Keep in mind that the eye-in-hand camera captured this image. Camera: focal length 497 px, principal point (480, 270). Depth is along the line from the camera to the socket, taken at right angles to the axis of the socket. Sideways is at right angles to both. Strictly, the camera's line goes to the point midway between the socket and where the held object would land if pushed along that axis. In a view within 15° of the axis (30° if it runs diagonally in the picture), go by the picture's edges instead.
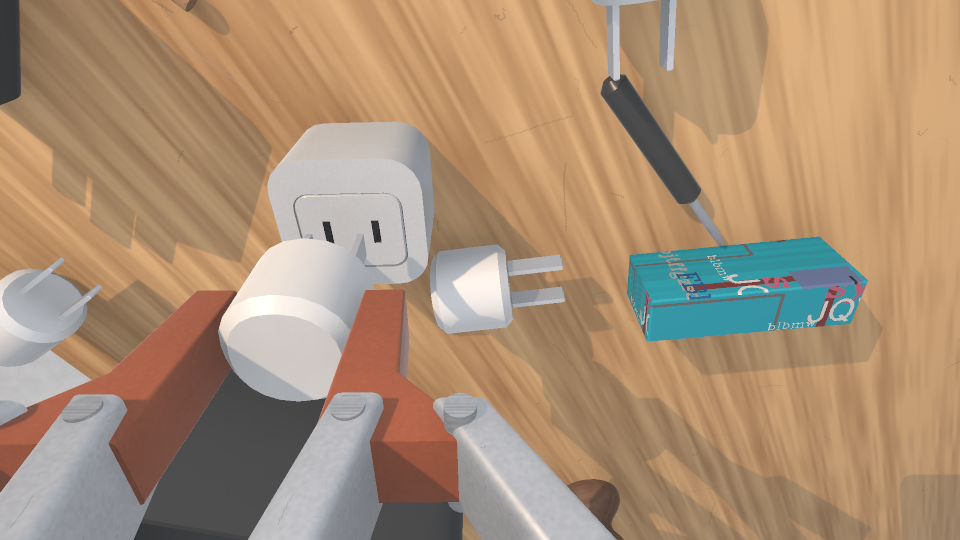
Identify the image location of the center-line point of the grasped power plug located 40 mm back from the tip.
(288, 357)
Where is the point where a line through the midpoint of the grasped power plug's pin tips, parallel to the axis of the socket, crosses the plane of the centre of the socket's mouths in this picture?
(343, 229)
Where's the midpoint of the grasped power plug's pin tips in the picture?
(337, 244)
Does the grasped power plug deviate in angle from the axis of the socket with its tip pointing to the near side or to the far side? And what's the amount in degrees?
0.0°
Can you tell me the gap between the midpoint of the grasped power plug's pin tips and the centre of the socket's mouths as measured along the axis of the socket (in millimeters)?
7.3 mm
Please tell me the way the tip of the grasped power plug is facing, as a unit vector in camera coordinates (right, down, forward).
[-0.01, -0.57, 0.82]
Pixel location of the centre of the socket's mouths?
(352, 232)
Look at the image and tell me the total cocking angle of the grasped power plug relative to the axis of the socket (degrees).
0.0°
